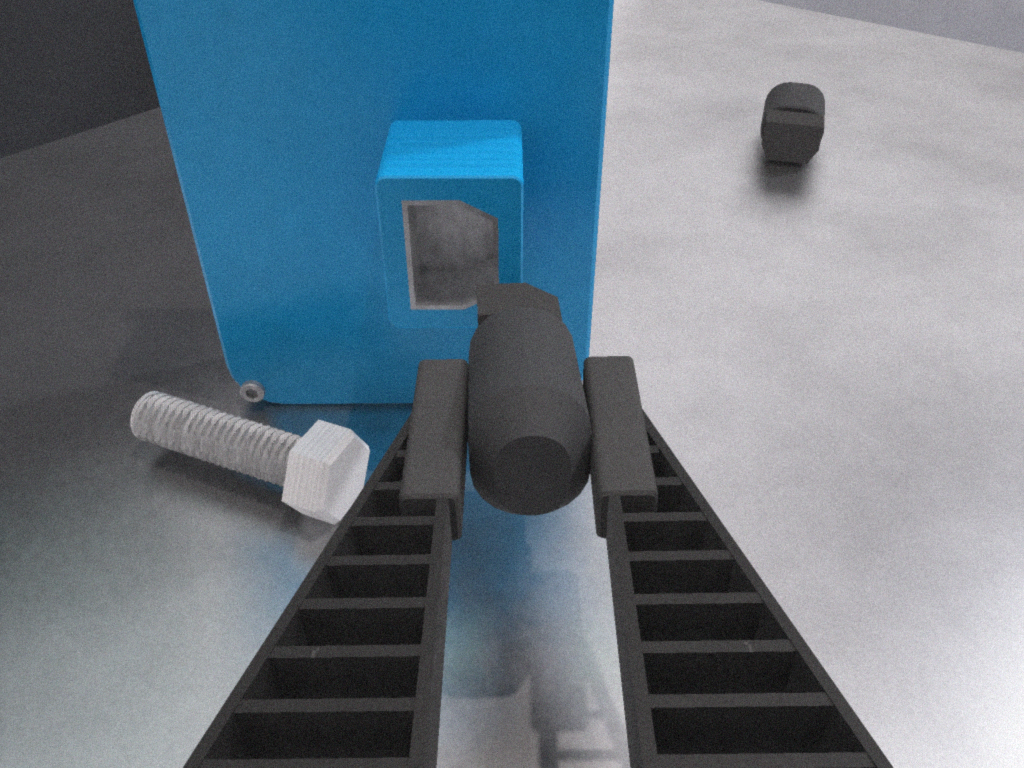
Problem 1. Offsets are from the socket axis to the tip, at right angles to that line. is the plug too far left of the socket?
no
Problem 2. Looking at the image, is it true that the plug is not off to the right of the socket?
No
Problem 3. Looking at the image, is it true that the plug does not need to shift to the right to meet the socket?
Yes
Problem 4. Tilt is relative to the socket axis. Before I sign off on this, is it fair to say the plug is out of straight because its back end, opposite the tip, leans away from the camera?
No
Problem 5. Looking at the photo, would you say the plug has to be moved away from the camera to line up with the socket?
No
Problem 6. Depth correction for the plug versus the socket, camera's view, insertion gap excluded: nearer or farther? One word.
nearer
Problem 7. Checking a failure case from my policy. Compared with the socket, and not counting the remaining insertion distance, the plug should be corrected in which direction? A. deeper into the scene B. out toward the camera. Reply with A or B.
B
